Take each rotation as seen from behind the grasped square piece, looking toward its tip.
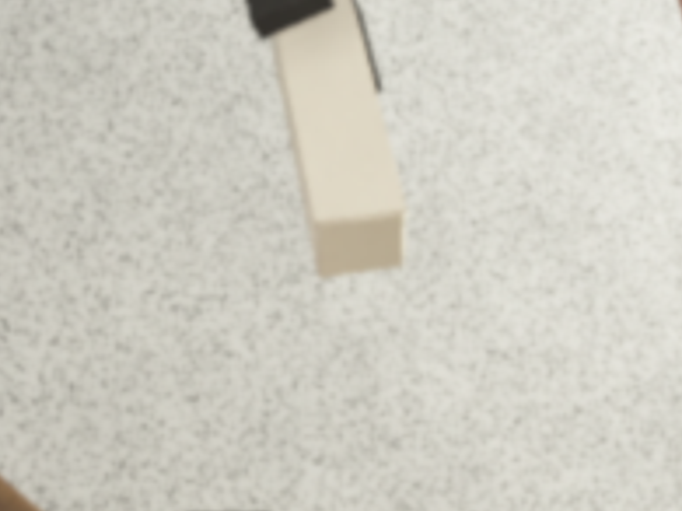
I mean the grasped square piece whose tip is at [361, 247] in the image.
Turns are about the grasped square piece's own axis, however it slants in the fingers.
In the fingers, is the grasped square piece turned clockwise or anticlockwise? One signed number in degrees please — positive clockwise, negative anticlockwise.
-22.2
